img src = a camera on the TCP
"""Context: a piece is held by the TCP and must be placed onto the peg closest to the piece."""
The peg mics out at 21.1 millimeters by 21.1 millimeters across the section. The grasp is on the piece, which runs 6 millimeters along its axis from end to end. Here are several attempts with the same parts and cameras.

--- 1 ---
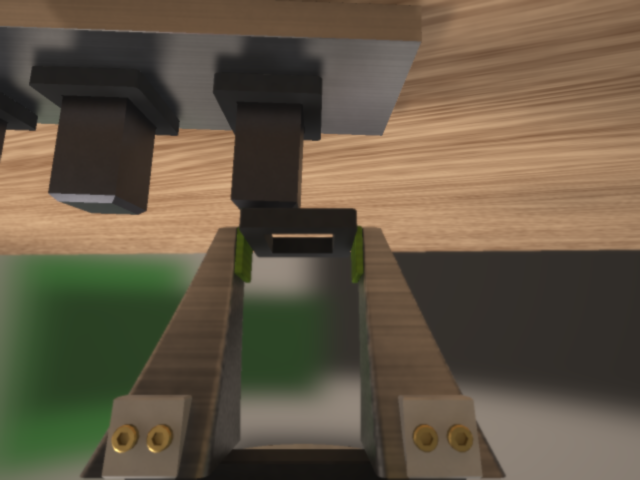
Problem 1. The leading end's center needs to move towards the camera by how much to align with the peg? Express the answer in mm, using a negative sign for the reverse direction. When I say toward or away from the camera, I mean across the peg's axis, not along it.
-2.6
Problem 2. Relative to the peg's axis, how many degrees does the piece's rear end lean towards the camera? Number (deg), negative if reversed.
8.7
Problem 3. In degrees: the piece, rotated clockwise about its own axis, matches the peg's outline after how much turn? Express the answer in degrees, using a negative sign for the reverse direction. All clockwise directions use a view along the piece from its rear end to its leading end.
0.7
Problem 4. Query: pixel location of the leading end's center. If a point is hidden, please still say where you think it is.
(301, 227)
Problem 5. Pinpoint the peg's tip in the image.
(268, 214)

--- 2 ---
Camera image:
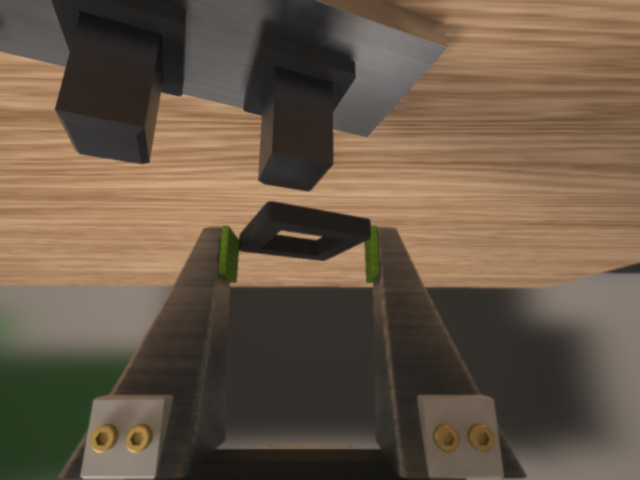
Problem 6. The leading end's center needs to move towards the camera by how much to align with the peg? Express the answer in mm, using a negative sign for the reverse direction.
1.2
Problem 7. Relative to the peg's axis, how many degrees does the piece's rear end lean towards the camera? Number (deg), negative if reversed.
0.0
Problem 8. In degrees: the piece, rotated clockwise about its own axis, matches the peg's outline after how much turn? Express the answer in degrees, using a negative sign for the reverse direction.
-4.5
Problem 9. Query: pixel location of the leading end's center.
(301, 227)
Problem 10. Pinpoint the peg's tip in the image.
(293, 178)

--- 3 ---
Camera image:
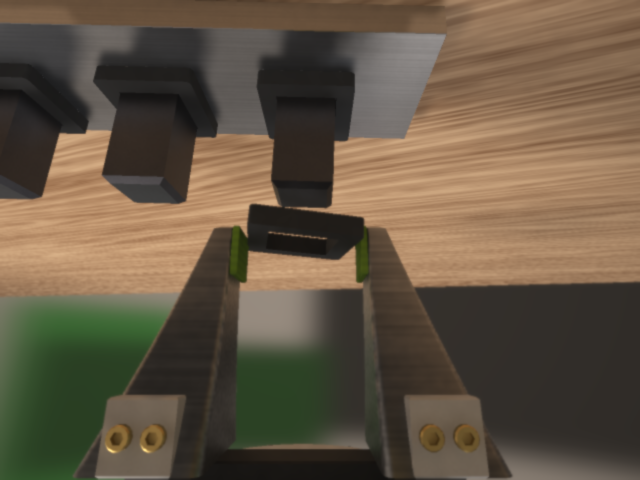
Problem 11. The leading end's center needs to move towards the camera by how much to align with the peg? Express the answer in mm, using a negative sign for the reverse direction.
-5.5
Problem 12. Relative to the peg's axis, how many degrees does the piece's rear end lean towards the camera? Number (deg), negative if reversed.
-0.8
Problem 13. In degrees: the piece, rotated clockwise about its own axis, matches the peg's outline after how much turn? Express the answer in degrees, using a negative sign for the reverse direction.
-10.5
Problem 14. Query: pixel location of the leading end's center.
(301, 227)
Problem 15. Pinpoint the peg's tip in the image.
(303, 198)

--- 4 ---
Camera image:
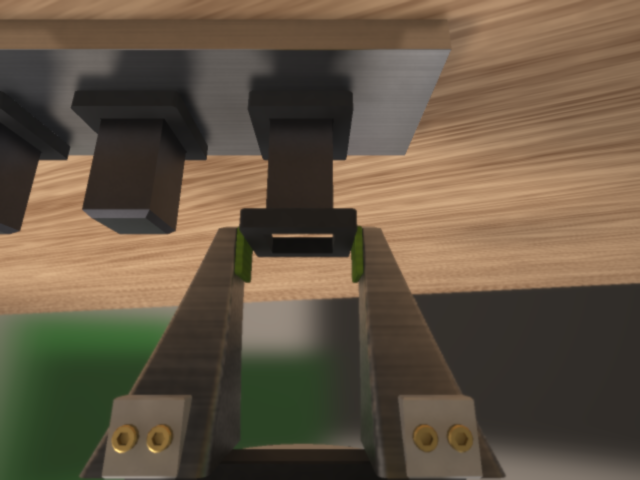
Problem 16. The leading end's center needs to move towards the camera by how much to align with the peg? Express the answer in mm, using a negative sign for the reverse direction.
0.0
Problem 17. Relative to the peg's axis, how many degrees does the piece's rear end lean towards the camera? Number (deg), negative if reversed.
0.0
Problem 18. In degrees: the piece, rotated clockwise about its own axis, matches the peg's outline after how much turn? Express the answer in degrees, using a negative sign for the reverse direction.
0.0
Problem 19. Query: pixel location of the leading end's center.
(301, 227)
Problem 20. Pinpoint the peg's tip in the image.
(301, 226)
